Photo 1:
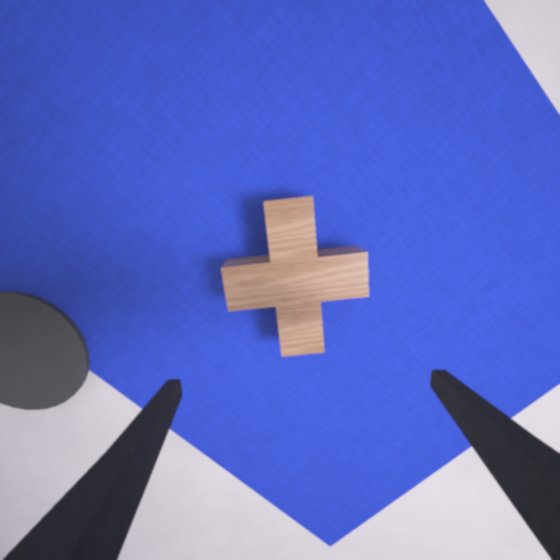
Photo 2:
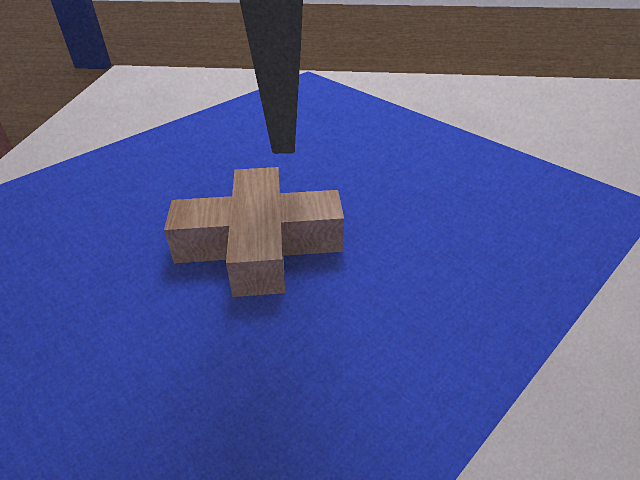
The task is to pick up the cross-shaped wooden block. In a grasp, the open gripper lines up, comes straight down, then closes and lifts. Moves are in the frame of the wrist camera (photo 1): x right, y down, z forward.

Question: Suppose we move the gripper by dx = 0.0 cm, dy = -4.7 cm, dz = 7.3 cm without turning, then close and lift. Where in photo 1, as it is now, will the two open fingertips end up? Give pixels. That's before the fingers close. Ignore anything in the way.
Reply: (217, 273) and (373, 268)

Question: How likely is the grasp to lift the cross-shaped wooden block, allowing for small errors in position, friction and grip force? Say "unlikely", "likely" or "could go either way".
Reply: likely

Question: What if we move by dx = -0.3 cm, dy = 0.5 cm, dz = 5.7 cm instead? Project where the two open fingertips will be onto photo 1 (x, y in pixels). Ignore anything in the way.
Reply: (207, 361) and (377, 355)

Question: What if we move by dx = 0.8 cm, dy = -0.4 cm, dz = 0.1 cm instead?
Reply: (202, 376) and (449, 367)
